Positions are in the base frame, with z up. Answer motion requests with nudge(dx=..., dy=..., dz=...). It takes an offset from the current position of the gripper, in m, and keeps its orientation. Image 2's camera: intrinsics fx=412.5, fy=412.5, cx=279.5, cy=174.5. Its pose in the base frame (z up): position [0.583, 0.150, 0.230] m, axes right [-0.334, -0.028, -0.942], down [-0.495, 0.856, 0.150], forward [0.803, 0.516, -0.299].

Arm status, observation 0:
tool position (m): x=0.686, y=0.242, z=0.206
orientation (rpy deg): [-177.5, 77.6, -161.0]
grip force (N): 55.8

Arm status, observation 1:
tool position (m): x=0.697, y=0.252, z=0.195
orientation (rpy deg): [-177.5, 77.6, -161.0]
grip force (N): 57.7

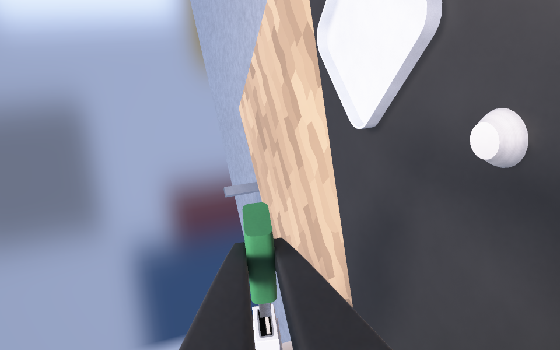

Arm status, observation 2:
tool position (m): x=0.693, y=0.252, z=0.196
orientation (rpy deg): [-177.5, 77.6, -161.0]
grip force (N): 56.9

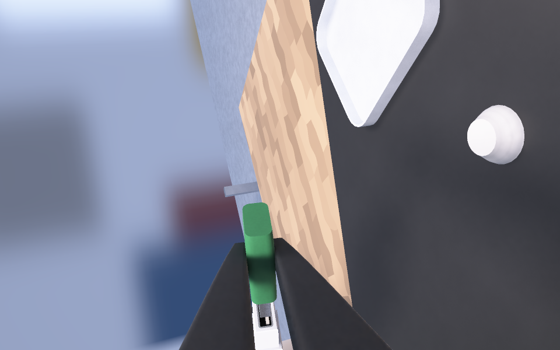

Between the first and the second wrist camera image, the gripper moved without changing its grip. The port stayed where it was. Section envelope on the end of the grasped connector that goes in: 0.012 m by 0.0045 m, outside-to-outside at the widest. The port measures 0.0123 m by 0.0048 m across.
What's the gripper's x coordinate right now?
0.693 m
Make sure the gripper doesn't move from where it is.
nudge(dx=0.000, dy=0.000, dz=0.000)
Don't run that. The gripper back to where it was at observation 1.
nudge(dx=0.004, dy=0.000, dz=-0.001)
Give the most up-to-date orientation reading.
[-177.5, 77.6, -161.0]
